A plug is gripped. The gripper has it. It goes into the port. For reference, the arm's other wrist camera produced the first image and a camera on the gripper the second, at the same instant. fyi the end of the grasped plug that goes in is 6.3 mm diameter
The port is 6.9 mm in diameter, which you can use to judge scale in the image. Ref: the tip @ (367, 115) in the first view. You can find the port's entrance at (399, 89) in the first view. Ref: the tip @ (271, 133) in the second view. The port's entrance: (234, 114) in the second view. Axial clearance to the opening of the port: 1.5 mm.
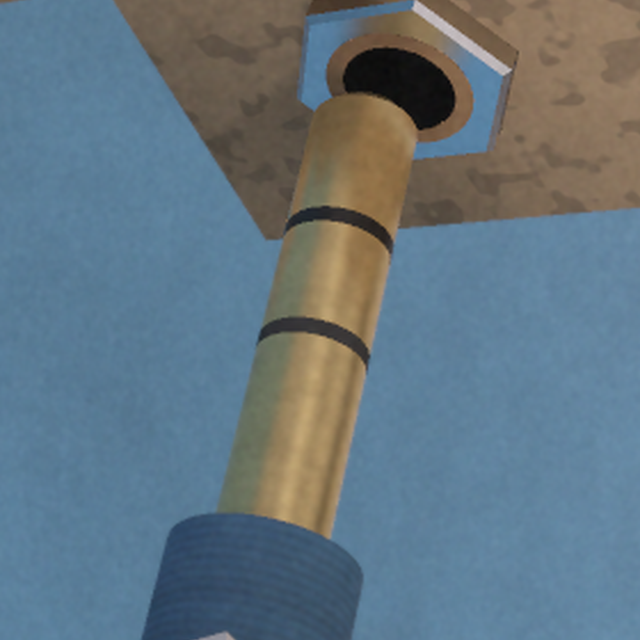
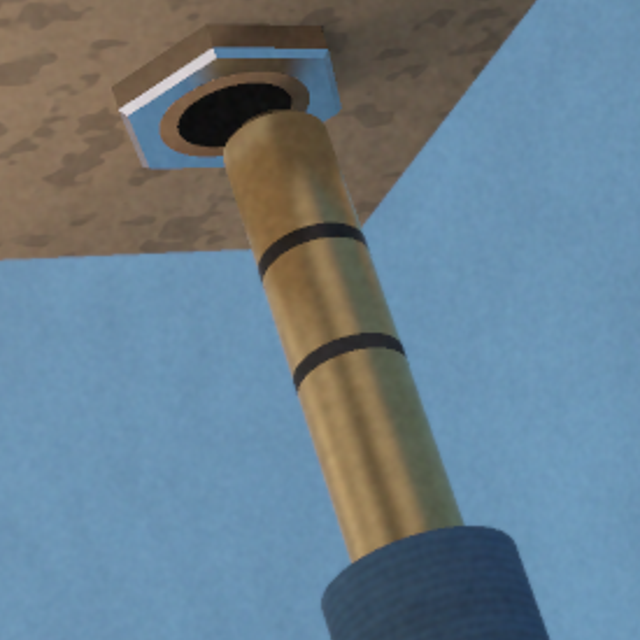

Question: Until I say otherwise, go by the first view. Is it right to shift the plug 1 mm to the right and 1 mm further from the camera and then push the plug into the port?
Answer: Not yet. That move goes the wrong way. Tilt the plug's tail end 6° to the left and 4° nearer to the camera, pivoting on its tip. Shift the plug 1 mm to the right and 1 mm nearer to the camera. Then guide it straight in.
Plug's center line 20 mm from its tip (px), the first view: (301, 401)
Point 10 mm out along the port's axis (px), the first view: (352, 213)
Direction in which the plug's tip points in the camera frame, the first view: [0.23, -0.86, 0.46]
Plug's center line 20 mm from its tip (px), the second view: (366, 418)
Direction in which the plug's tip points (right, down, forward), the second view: [-0.29, -0.84, 0.46]
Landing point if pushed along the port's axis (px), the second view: (264, 111)
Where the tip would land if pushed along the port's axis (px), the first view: (374, 96)
